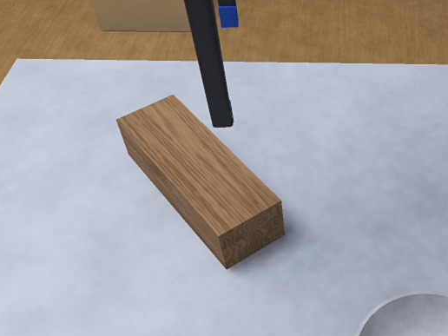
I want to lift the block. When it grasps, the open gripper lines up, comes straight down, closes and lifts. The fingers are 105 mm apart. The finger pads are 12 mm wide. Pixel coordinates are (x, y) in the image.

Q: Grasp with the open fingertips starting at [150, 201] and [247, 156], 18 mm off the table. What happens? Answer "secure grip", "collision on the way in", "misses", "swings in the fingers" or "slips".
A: secure grip
